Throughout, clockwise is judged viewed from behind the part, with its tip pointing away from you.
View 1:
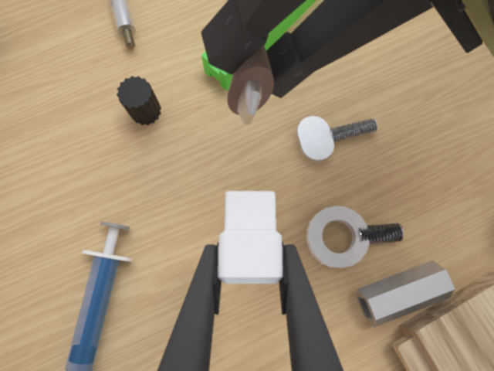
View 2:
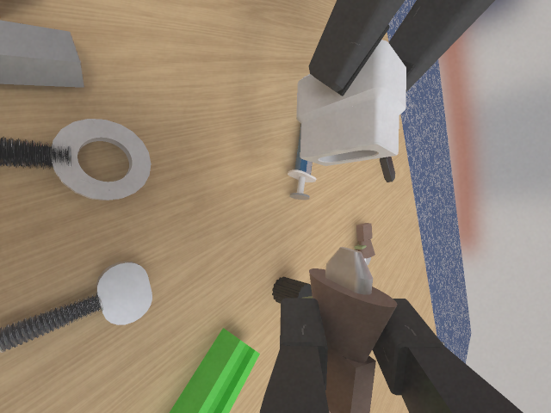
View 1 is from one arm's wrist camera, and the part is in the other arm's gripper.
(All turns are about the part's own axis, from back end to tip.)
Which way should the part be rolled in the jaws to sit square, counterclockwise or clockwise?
counterclockwise
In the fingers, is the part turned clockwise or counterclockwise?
clockwise
